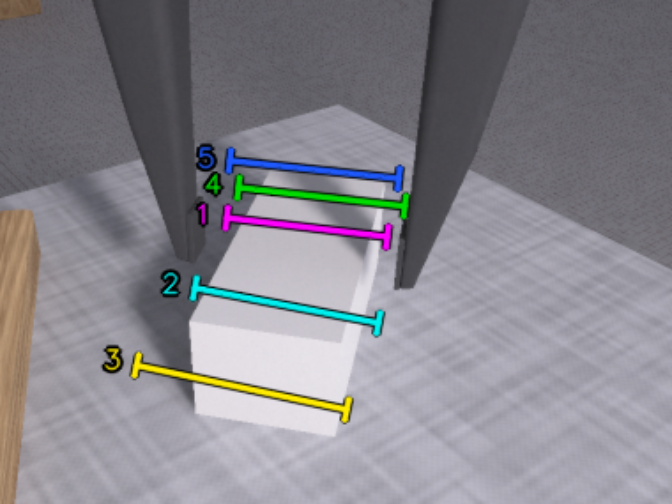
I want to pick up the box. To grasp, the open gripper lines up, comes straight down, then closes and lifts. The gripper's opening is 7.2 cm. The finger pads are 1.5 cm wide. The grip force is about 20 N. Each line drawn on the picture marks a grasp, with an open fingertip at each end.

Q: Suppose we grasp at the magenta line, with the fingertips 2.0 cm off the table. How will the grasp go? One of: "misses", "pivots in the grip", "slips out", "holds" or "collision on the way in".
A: holds
